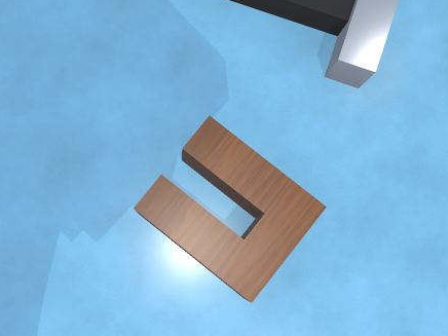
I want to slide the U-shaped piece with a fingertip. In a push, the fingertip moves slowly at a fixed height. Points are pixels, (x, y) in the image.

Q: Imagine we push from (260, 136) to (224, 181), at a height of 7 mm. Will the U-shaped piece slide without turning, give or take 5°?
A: No.

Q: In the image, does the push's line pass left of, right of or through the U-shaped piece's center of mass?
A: Left of it

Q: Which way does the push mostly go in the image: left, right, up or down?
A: down
